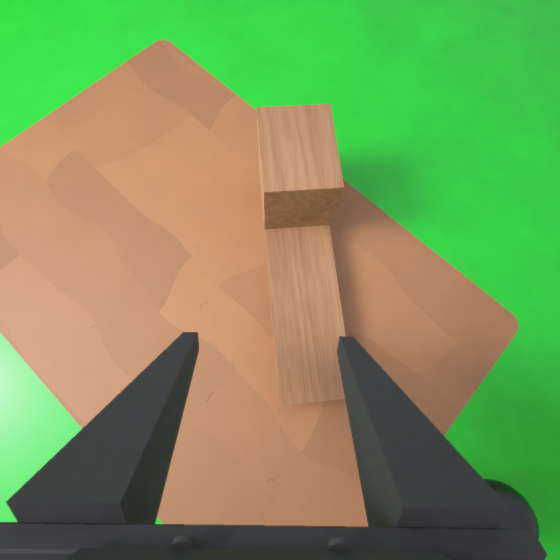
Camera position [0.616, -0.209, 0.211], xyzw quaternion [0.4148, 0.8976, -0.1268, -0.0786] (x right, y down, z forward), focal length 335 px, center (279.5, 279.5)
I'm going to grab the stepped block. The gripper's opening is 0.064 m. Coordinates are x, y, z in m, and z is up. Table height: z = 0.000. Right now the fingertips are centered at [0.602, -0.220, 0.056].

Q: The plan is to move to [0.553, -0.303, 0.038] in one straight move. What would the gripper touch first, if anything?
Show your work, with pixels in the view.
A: Path of the gripper's tip: [268, 342] to [215, 187]
Height above the table: 0.056 m to 0.038 m
After 0.083 m, a finger hits the stepped block at [278, 202].
Answer: The stepped block

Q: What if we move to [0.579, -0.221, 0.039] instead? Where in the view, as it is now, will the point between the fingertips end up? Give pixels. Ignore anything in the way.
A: [294, 310]

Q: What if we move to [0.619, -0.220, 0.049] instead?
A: [244, 372]

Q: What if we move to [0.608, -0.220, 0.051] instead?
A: [260, 353]

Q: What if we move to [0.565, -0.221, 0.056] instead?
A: [315, 282]

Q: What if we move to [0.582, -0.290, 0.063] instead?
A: [186, 216]

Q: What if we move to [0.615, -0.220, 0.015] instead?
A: [252, 368]

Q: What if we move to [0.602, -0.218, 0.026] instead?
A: [270, 350]

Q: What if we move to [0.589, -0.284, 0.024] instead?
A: [200, 260]
